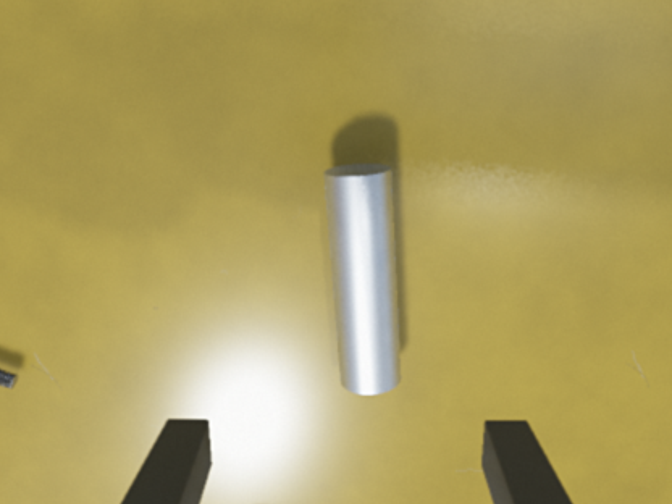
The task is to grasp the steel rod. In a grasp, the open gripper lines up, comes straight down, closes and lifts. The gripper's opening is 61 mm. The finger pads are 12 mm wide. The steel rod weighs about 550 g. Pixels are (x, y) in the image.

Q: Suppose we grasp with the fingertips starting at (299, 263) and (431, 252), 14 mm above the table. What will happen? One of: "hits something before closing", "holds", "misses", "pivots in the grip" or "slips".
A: holds
